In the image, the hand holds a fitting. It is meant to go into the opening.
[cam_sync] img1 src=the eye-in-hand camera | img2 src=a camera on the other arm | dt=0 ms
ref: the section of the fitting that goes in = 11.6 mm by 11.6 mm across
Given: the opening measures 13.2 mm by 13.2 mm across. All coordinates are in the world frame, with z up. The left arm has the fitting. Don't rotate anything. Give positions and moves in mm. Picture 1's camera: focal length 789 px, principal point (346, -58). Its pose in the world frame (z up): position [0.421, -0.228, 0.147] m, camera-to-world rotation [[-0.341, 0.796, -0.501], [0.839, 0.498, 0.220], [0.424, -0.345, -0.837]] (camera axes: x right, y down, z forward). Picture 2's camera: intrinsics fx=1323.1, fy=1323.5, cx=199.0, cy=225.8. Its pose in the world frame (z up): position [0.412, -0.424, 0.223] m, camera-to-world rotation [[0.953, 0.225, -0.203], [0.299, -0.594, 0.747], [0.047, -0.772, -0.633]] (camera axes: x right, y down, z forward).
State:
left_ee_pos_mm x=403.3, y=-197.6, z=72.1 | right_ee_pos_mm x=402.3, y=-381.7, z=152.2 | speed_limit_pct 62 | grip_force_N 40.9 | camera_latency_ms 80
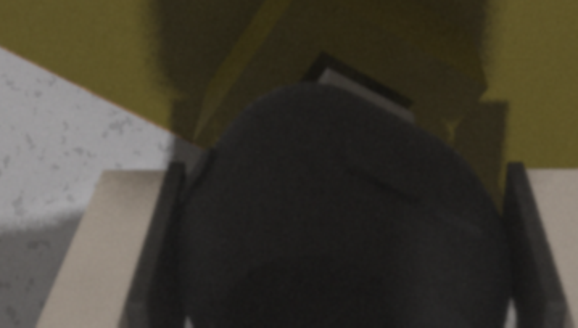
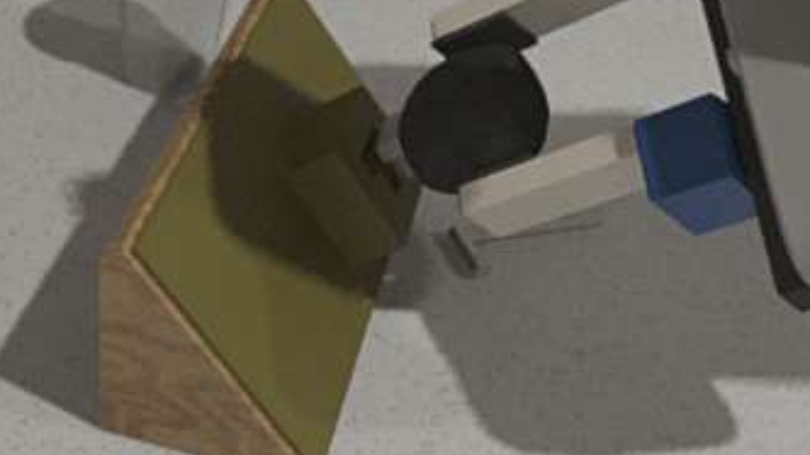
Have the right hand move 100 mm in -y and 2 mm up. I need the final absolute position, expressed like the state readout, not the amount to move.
x=402.3, y=-481.7, z=154.2
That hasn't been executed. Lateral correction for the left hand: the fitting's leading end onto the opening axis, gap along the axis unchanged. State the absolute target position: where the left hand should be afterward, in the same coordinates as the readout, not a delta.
x=404.2, y=-197.4, z=71.0
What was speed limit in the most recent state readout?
62%
